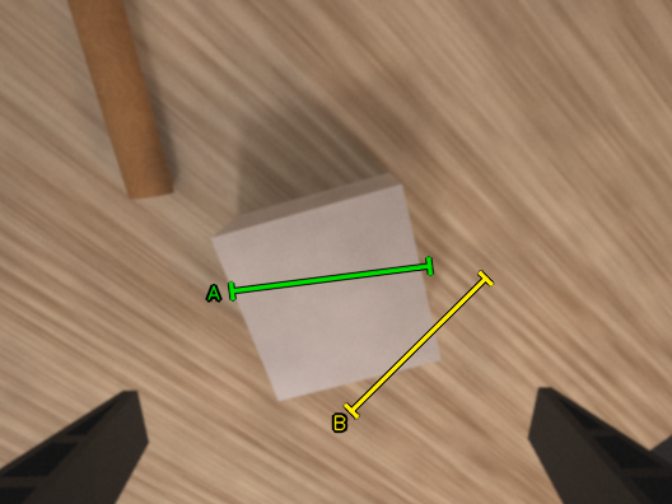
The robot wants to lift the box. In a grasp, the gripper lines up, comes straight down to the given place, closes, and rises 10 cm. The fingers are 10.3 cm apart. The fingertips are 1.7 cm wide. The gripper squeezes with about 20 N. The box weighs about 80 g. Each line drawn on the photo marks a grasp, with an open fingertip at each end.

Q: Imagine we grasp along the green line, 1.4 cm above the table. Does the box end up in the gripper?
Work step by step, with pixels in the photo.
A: Open fingertips: (232, 291) and (429, 266)
Way in: clear.
The fingers overlap it by 3.3 cm from their tips.
Width at the pads: 8.4 cm
Once gripped, the pads press on it about 5° from head-on.
Weight: about 80 g
Center of mass: (334, 285), 0.1 cm horizontally from the middle of where it's gripped
The pads can hold that.
Answer: Yes.
